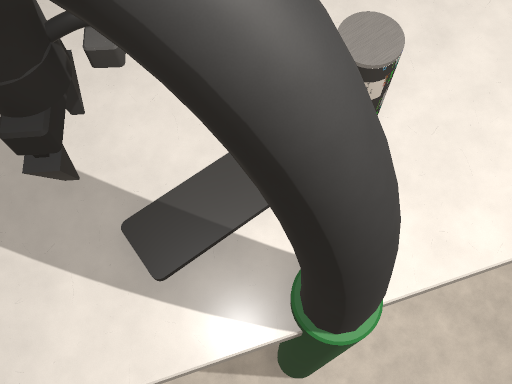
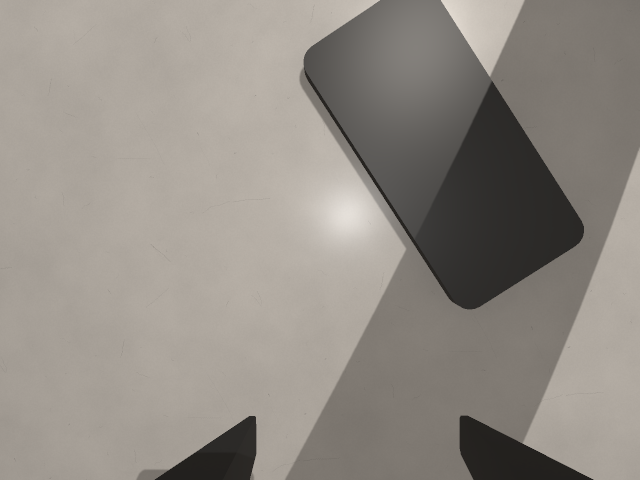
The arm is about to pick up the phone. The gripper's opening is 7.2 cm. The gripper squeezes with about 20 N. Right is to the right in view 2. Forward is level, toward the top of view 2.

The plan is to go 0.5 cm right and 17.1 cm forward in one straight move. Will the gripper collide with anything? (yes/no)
no
